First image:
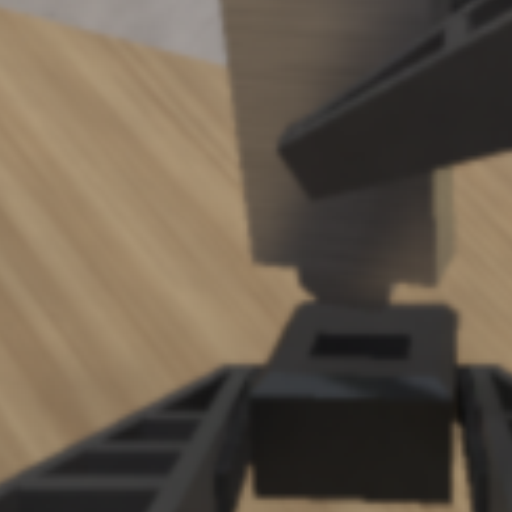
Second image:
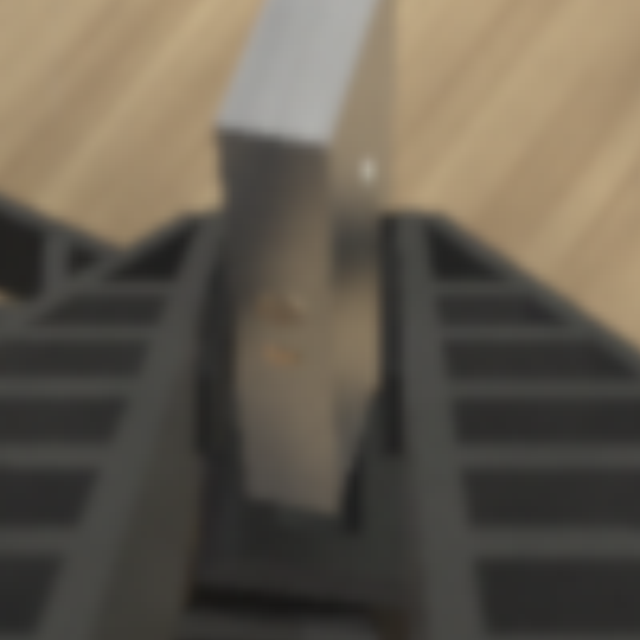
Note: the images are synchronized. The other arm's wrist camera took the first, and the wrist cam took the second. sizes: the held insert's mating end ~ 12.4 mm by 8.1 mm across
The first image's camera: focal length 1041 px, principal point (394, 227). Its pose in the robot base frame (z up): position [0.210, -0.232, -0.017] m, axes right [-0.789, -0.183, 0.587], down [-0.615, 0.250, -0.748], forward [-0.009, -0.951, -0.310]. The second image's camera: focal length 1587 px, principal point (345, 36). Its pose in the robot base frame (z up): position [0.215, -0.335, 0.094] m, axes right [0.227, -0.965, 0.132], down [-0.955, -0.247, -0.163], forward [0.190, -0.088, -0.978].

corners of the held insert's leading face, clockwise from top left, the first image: (333, 281), (393, 289), (380, 312), (318, 303)
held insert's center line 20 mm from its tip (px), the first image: (346, 154)
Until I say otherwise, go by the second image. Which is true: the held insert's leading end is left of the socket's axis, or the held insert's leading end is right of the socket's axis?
left
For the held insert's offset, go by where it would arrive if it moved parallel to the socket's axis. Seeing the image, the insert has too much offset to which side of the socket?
The left
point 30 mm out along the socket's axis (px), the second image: (398, 299)
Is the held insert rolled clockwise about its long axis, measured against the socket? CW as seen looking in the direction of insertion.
yes
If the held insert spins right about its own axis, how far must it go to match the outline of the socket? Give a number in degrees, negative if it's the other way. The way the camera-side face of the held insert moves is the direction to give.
13
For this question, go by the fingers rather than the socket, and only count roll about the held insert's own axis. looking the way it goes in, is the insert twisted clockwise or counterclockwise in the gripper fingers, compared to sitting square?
clockwise
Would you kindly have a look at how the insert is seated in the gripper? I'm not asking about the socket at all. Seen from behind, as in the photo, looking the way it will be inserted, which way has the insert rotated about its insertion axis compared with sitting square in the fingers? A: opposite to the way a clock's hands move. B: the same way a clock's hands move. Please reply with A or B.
B
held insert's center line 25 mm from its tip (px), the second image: (319, 269)
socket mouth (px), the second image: (321, 472)
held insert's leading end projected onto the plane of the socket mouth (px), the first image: (356, 349)
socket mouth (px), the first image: (361, 345)
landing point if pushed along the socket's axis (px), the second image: (307, 467)
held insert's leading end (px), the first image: (356, 296)
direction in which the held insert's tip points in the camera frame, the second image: [0.01, 0.74, 0.67]
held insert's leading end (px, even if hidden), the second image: (324, 429)
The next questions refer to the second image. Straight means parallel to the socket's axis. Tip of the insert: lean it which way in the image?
Left
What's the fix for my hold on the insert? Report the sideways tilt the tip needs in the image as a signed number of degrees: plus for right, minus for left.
-14°
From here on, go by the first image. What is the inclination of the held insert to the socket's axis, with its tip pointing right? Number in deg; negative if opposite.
3
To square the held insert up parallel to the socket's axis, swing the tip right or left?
left
